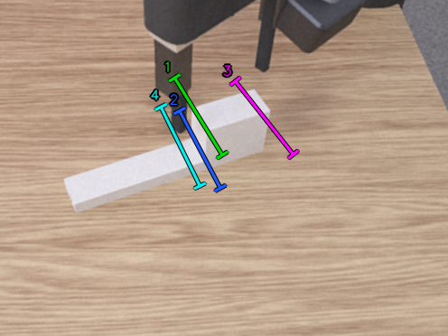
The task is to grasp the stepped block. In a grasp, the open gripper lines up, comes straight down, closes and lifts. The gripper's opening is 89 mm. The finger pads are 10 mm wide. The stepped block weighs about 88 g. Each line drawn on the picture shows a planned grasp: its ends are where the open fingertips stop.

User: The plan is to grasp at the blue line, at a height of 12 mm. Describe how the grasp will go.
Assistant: It's held firmly, and lifts cleanly.
